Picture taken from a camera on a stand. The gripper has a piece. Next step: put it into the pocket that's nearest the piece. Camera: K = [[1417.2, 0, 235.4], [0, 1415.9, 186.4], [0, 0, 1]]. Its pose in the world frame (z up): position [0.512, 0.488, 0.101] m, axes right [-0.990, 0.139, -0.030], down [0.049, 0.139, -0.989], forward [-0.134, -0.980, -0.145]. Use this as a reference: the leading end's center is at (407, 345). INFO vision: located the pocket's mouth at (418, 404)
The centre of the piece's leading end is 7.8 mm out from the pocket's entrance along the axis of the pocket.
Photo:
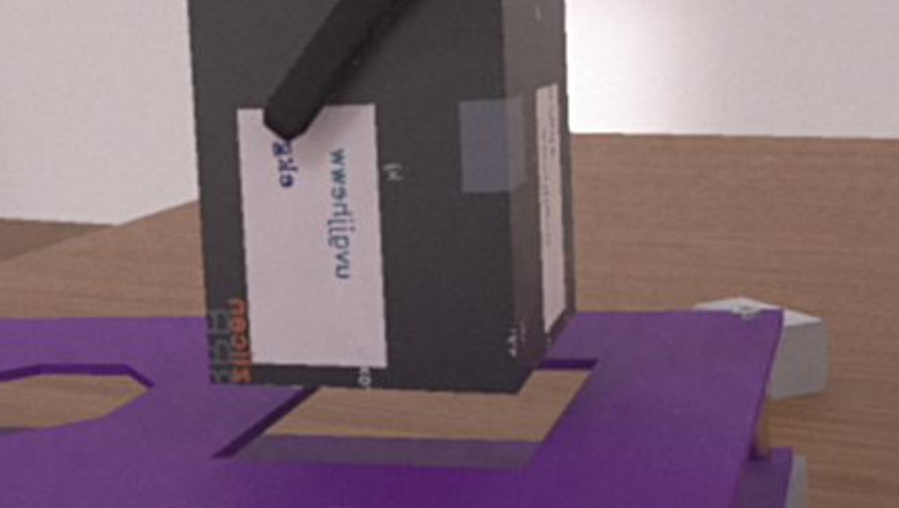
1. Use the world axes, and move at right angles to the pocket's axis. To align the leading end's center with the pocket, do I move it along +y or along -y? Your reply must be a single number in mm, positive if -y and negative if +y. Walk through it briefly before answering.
Move right ≈ 0.8 mm, along [-0.97, 0.23, 0.08]
Move to the far side ≈ -3.6 mm, along [-0.24, -0.97, -0.03]
y: 0.8 × 0.23 + -3.6 × -0.97 = 3.7 mm
Answer: -3.7

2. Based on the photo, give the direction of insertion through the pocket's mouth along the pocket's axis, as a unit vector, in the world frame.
[-0.07, 0.04, -1.00]

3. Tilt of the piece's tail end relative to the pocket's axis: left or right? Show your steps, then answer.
Leading end at (407, 345)
30 mm back along its center line: (398, 137)
If it were straight, that would be at (388, 138)
The difference has a component of 9.9 px right
At about 7.12 px/mm, that's 9.9 / 7.12 = 1.4 mm
Its tail end leans asin(1.4 / 30) = 3° that way, so its leading end points left
Answer: right

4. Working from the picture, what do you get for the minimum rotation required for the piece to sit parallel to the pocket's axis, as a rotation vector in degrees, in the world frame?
[0, 3, 0]

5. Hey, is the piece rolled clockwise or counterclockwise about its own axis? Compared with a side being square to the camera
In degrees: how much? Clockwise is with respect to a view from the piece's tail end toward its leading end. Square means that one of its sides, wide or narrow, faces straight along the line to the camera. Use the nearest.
clockwise, 15°

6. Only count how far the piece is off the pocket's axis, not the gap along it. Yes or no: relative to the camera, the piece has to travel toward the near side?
Yes

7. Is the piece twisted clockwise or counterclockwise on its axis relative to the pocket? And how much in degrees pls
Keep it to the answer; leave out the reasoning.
counterclockwise, 3°
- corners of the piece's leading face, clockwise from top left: (209, 383), (326, 308), (576, 312), (517, 395)
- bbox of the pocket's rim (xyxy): [209, 357, 599, 468]
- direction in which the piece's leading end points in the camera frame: [0.06, 0.99, 0.10]
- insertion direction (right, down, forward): [0.10, 0.99, 0.11]
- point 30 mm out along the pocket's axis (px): (399, 195)
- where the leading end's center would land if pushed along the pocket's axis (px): (412, 397)
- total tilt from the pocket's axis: 3°
